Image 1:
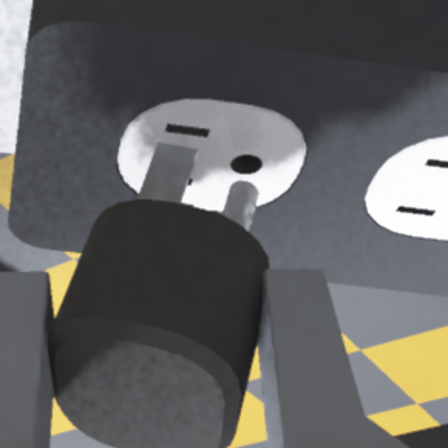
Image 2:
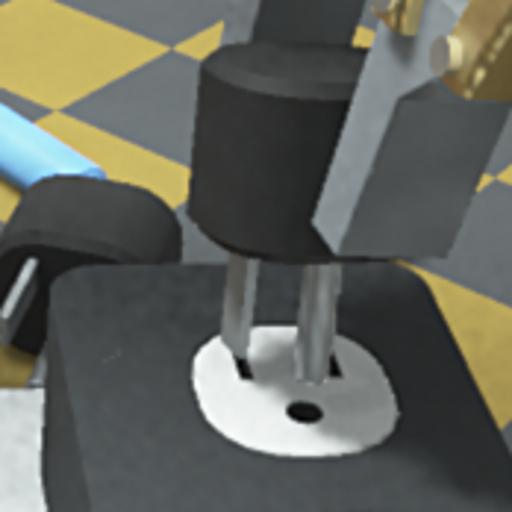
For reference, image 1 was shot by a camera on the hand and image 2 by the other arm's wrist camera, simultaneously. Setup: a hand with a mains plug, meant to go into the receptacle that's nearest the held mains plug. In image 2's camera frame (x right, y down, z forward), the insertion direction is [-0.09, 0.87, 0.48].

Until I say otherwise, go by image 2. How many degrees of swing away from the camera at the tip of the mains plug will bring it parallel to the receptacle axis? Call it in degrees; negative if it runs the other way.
15
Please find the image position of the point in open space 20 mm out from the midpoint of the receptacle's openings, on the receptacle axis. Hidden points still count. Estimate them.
(311, 263)
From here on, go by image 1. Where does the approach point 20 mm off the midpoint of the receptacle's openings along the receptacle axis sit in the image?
(212, 264)
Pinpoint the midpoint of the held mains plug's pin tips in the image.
(208, 181)
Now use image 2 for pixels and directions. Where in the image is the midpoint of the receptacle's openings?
(294, 386)
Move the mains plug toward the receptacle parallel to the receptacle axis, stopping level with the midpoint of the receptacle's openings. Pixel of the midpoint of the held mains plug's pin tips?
(288, 385)
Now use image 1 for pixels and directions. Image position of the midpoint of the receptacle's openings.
(210, 160)
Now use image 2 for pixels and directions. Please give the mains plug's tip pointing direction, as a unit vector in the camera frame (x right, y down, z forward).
[-0.09, 0.97, 0.24]
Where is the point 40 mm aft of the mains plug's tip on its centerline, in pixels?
(322, 77)
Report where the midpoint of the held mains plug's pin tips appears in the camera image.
(291, 363)
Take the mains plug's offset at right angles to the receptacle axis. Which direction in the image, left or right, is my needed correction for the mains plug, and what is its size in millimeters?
Right, 0.9 mm
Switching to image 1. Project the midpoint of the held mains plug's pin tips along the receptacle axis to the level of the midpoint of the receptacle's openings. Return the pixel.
(208, 163)
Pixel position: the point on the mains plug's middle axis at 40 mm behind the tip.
(142, 390)
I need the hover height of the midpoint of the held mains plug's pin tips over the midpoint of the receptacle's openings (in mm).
3.8 mm
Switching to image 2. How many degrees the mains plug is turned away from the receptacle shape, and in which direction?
11° counterclockwise
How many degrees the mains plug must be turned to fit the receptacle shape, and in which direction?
11° clockwise
